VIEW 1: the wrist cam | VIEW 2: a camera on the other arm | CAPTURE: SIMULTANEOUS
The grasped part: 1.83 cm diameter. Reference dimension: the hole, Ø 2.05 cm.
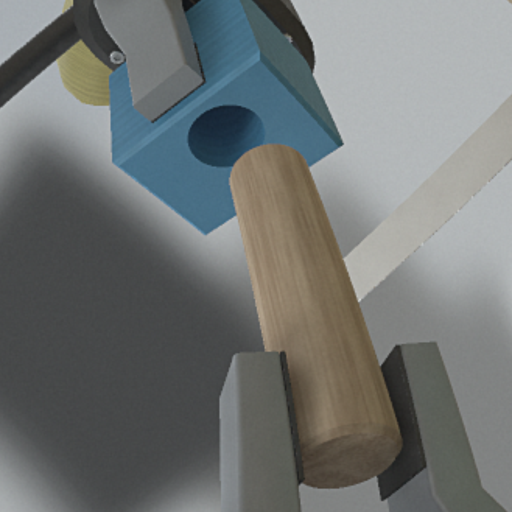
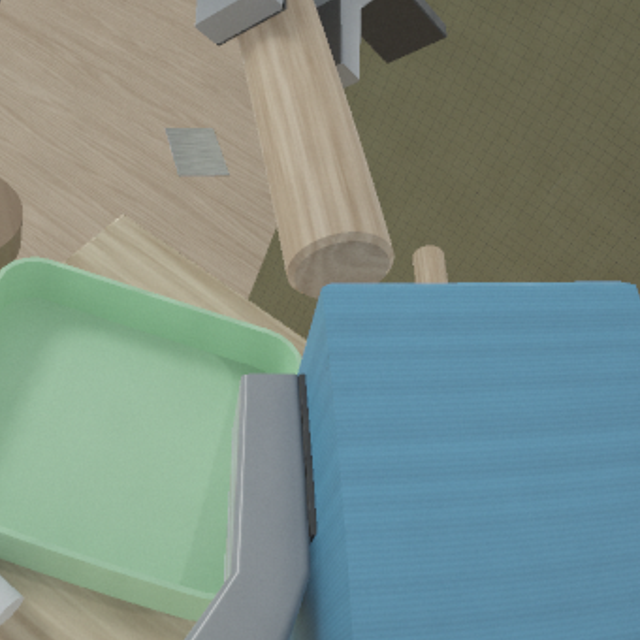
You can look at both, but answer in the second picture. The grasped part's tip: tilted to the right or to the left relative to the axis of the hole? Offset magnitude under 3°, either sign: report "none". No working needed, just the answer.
Right
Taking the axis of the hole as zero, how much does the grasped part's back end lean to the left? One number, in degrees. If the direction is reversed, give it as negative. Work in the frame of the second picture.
+5
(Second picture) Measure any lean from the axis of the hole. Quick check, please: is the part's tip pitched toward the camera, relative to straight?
Yes
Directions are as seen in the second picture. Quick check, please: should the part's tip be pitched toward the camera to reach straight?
No
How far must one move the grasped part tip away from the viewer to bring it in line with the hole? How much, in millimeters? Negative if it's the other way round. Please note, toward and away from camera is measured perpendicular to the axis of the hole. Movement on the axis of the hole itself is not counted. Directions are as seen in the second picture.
-8.6
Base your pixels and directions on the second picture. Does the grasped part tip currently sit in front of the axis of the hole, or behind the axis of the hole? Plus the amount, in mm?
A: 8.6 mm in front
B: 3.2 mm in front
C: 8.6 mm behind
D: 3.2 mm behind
C
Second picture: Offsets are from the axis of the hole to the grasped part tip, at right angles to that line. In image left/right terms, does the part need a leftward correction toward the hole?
No
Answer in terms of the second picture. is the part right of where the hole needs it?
no
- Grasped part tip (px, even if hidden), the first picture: (268, 175)
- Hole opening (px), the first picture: (226, 137)
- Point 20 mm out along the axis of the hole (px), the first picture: (238, 187)
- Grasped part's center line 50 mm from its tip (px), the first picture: (317, 342)
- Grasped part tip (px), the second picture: (342, 271)
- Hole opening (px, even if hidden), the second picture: (388, 384)
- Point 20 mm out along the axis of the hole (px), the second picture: (371, 266)
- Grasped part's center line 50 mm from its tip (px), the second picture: (291, 74)
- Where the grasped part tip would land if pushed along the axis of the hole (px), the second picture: (359, 412)
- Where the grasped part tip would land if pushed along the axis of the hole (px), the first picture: (249, 111)
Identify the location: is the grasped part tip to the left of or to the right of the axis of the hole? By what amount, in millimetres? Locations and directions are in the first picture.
Right, 7.5 mm
